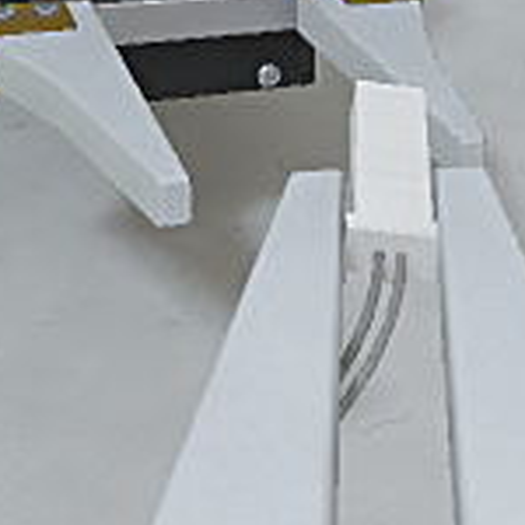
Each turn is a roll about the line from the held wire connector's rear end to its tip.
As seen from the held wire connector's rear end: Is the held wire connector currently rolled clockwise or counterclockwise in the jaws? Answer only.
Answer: clockwise
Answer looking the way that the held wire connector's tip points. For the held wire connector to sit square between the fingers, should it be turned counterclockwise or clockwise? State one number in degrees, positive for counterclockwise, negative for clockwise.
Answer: 10
